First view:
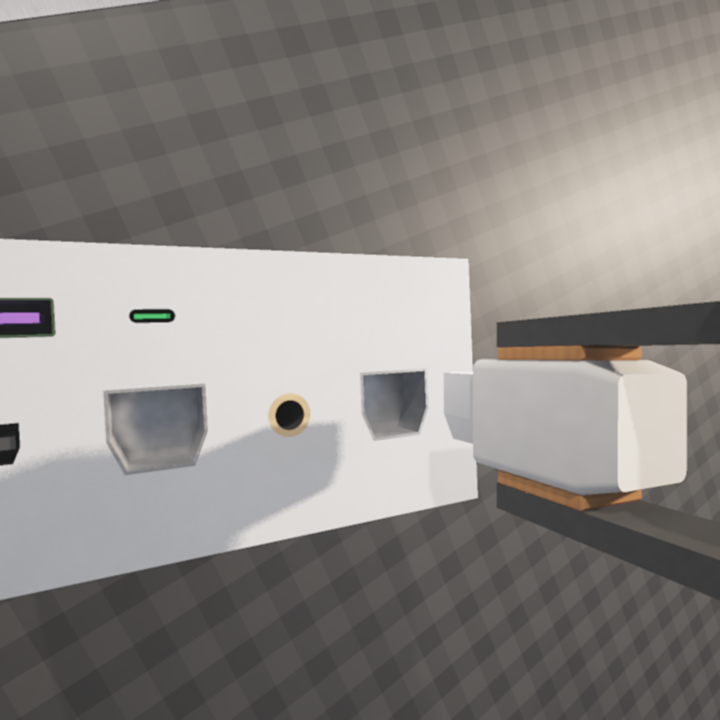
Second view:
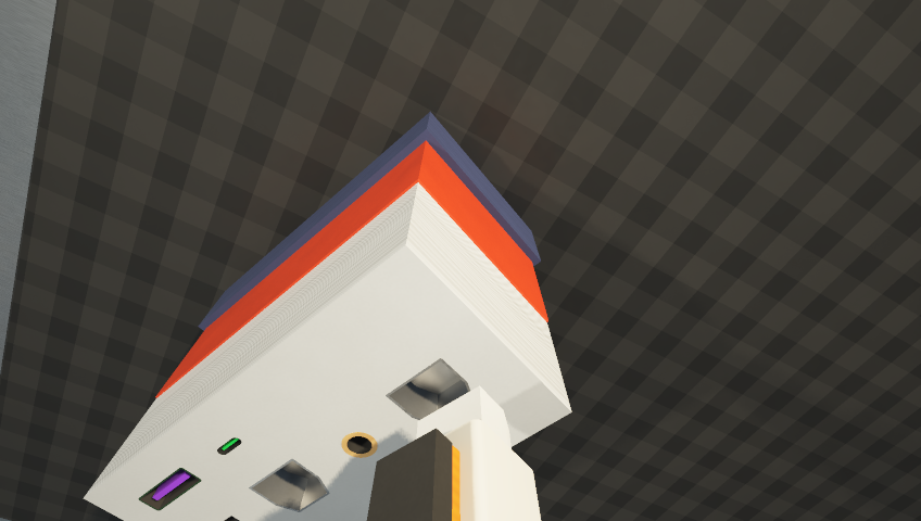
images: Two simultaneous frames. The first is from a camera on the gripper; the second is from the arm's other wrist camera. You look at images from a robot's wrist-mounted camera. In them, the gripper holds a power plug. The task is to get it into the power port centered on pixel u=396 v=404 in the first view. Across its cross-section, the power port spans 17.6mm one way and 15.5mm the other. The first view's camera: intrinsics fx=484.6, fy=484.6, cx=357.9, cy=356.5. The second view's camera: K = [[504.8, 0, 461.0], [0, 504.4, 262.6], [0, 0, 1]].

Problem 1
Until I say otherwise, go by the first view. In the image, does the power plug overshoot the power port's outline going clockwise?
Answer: Yes.

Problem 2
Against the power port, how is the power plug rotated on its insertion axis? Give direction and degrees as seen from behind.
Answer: Clockwise 3°

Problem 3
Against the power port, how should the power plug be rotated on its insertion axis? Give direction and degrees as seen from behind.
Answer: Anticlockwise 3°

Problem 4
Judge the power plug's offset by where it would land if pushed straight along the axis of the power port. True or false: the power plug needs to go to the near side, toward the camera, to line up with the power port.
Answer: True

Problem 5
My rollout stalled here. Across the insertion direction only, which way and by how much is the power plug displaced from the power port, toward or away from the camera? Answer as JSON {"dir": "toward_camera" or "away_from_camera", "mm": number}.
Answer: {"dir": "away_from_camera", "mm": 10.7}

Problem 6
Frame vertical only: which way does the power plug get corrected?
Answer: Toward the bottom

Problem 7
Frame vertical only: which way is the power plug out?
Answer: Toward the top

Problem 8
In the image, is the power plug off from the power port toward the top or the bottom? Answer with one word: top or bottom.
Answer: top
